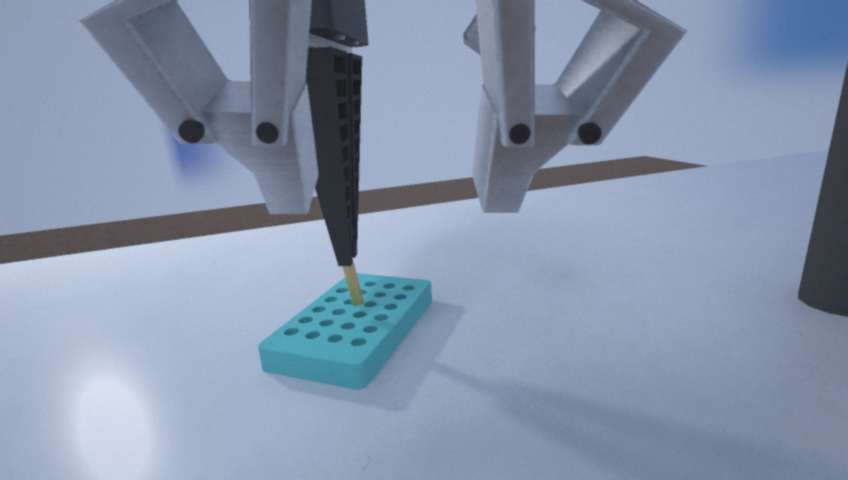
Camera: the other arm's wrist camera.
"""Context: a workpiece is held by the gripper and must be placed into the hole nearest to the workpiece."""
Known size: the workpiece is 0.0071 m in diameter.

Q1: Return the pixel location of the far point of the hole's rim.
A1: x=359, y=311

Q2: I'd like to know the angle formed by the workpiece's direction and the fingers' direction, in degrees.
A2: 8

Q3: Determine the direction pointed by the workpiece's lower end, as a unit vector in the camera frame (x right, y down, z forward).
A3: [0.19, 0.94, 0.30]

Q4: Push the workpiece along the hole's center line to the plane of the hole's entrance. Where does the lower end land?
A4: x=359, y=315

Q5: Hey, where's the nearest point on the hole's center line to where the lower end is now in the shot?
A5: x=358, y=302

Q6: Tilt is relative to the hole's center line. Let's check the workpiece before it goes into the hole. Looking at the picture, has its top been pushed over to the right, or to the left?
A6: Left

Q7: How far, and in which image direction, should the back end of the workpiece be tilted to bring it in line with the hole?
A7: 7° to the right

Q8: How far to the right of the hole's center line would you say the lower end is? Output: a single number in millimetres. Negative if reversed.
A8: 0

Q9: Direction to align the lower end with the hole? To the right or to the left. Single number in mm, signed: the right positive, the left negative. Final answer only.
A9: 0

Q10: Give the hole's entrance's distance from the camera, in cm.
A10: 28.9 cm

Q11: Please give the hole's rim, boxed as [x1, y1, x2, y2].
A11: [352, 311, 366, 317]

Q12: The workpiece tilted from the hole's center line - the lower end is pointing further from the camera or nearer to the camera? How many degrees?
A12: 2° nearer

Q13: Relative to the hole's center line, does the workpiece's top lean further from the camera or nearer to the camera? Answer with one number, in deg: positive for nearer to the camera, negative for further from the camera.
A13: -2

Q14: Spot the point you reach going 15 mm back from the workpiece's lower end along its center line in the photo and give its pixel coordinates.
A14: x=352, y=280

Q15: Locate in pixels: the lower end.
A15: x=358, y=303
